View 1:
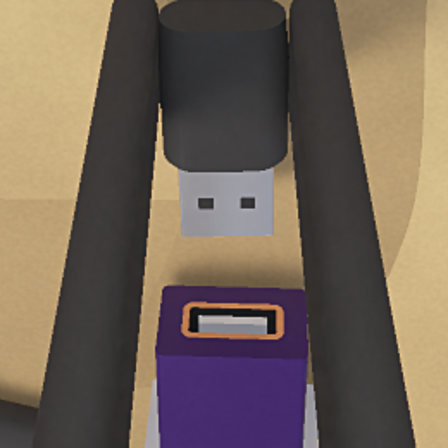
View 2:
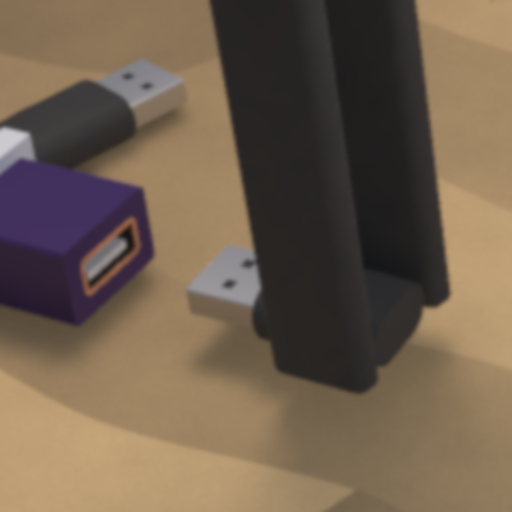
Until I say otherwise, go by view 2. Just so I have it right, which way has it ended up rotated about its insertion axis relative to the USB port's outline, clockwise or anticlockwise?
Anticlockwise

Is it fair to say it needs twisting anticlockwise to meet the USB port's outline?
No

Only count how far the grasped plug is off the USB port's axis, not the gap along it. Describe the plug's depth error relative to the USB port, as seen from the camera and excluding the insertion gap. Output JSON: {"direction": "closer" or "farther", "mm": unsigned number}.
{"direction": "farther", "mm": 1}

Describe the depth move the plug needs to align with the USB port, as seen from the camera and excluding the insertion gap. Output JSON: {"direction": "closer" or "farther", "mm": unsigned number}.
{"direction": "closer", "mm": 1}

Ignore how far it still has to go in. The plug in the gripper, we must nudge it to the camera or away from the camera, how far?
To the camera, 1 mm.
